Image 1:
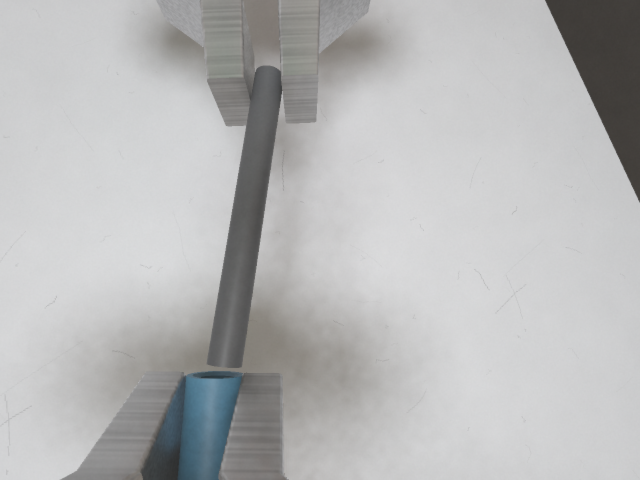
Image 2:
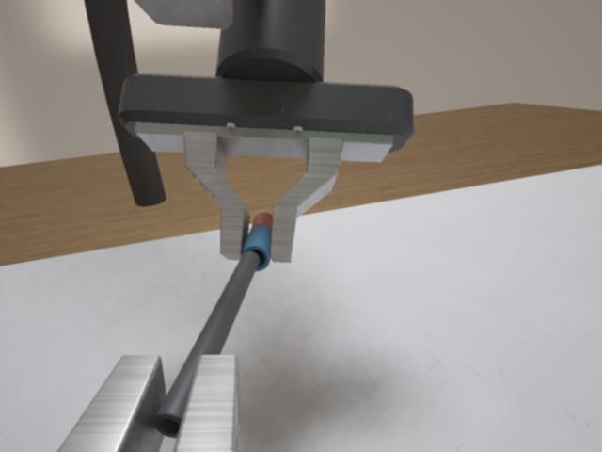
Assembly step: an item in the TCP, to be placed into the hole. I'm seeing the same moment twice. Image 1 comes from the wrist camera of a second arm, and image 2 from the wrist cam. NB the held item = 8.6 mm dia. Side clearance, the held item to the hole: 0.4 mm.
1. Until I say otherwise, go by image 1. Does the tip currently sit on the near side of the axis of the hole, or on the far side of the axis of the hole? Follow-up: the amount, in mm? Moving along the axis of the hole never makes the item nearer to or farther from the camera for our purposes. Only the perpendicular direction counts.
1 mm to the near side

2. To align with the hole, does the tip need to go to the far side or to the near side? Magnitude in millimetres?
1 mm to the far side

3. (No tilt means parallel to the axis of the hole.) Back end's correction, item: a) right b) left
b

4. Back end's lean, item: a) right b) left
a
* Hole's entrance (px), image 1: [215, 374]
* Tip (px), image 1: [224, 365]
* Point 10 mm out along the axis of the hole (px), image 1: [218, 333]
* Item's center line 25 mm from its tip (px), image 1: [239, 265]
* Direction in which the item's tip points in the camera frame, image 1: [-0.11, 0.97, -0.22]
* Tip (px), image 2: [250, 259]
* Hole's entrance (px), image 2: [255, 258]
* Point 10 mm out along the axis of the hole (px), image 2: [252, 269]
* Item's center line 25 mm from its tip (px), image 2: [235, 290]
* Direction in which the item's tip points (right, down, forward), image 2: [0.12, -0.41, 0.91]
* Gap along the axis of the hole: 2 mm
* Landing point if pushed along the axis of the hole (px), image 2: [251, 257]
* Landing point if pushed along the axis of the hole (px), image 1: [223, 375]
